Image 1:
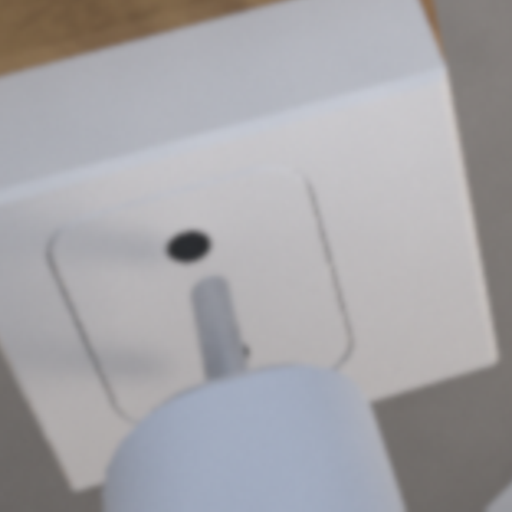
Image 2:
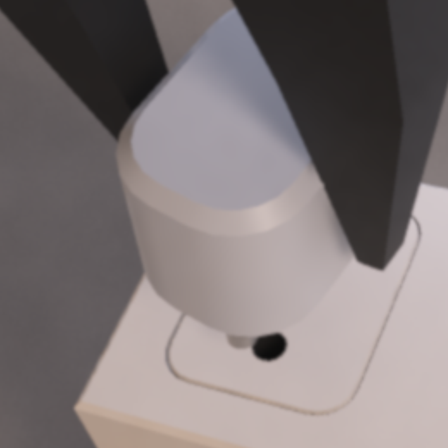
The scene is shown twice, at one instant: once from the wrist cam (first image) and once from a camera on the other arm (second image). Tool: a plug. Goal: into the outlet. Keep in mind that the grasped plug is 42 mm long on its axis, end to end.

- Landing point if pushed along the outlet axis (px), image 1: (209, 317)
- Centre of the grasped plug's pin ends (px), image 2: (280, 288)
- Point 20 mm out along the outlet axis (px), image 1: (221, 489)
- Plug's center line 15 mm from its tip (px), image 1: (238, 486)
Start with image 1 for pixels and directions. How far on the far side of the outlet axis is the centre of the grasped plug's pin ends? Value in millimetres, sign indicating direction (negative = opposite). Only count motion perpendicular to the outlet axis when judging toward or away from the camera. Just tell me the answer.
2.3
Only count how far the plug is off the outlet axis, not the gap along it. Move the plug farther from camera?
No
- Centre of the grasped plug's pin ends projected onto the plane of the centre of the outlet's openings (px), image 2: (285, 304)
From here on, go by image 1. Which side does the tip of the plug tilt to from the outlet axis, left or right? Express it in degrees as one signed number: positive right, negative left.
-6.4
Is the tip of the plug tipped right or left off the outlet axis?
Left
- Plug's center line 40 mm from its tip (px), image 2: (257, 108)
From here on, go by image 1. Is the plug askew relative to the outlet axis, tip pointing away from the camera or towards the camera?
Away
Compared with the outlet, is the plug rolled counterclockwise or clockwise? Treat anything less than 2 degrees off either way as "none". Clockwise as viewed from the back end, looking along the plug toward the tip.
Clockwise
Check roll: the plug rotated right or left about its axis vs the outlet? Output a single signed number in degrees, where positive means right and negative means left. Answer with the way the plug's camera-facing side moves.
11.9
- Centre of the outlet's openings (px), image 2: (294, 292)
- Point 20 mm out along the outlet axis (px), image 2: (268, 209)
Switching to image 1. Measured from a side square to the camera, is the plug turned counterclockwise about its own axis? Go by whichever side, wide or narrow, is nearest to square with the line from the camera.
No
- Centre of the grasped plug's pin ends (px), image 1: (212, 350)
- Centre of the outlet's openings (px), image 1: (209, 303)
